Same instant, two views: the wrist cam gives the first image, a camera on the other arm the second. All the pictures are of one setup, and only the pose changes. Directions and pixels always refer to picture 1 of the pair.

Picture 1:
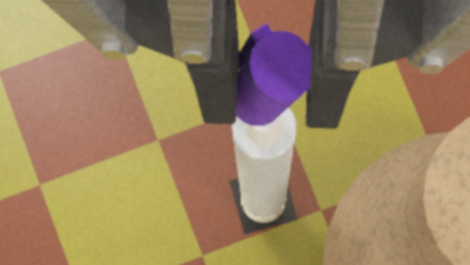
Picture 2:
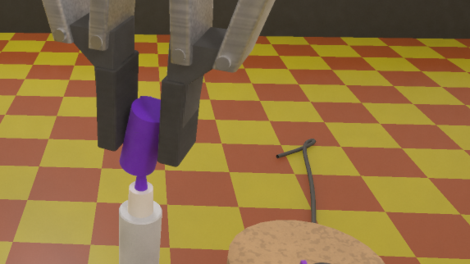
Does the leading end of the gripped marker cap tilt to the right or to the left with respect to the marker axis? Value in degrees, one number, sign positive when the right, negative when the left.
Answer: -13

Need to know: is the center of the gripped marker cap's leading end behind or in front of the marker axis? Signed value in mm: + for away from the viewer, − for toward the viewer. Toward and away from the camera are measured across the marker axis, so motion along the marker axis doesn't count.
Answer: 0.4

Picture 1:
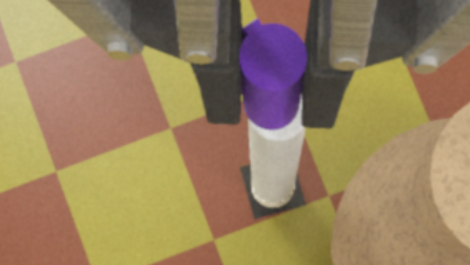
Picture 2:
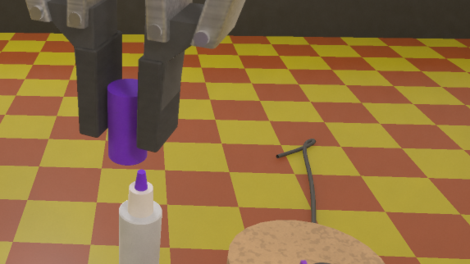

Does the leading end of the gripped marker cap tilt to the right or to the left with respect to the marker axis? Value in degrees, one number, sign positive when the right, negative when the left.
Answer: 0

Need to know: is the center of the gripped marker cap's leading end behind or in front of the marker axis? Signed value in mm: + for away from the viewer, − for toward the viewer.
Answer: -9.6

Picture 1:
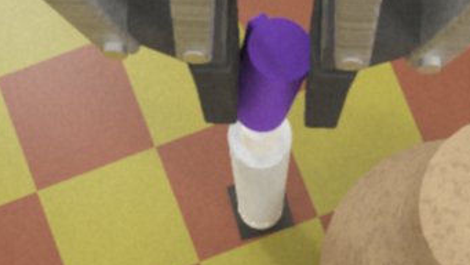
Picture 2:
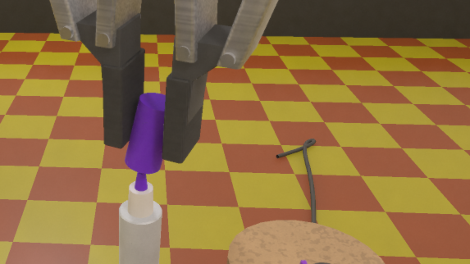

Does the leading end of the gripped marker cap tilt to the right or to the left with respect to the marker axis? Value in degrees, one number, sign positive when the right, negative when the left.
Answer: -10

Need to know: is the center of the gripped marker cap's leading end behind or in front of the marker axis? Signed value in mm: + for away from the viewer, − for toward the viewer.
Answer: 0.7

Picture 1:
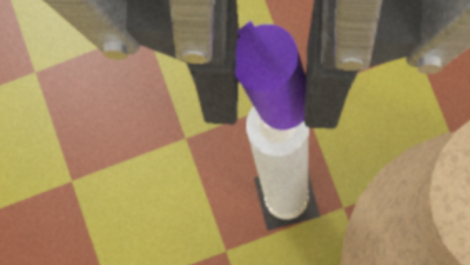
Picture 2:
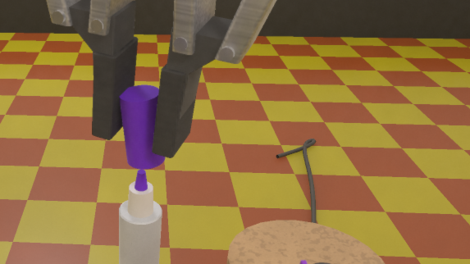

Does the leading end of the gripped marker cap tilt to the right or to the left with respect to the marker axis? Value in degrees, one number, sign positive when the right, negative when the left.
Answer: 7

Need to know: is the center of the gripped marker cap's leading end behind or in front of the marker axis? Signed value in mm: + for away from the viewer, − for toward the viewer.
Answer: -3.7
